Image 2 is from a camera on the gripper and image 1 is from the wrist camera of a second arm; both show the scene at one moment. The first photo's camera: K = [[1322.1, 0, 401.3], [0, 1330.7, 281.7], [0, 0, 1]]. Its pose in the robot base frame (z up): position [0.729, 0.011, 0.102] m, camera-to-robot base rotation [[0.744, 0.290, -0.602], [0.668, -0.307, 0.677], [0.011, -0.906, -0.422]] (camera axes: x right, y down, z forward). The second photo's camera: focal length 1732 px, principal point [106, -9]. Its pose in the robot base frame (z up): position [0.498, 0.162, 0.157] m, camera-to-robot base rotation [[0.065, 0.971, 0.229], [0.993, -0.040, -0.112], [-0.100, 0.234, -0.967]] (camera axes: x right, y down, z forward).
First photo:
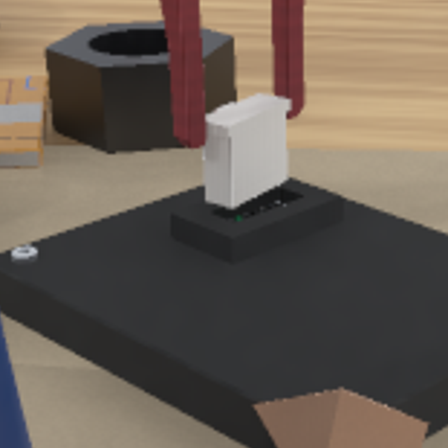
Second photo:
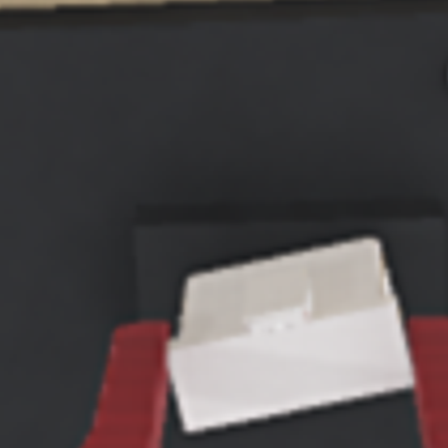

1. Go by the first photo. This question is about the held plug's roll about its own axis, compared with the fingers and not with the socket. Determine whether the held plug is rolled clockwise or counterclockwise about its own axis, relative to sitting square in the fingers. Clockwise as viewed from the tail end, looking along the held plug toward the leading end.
counterclockwise
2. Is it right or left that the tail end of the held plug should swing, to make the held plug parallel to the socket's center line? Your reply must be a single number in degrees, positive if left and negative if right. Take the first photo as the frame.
0
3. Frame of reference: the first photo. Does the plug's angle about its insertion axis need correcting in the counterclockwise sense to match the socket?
No.
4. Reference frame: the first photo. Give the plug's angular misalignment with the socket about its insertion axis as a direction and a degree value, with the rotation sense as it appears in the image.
anticlockwise 12 deg
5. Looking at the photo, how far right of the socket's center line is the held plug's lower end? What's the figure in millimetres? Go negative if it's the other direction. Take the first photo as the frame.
-1.8
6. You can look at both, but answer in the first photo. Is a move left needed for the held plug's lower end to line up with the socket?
no
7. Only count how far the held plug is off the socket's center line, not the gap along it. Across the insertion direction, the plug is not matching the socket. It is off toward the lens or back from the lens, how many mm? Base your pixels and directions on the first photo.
Back from the lens, 1.9 mm.
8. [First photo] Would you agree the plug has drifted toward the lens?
No
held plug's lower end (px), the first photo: [247, 191]
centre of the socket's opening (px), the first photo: [257, 204]
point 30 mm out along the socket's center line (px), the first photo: [251, 39]
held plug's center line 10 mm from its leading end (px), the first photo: [245, 138]
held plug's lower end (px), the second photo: [289, 290]
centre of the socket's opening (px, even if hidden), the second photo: [291, 310]
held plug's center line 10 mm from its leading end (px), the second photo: [289, 339]
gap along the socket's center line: 1.8 mm
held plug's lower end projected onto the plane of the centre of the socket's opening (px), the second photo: [289, 282]
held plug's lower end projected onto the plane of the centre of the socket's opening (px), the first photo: [247, 200]
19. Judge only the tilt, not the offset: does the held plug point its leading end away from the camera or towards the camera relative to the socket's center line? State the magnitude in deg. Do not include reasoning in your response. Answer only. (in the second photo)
0°
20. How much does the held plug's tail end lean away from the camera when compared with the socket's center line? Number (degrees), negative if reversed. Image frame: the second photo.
0
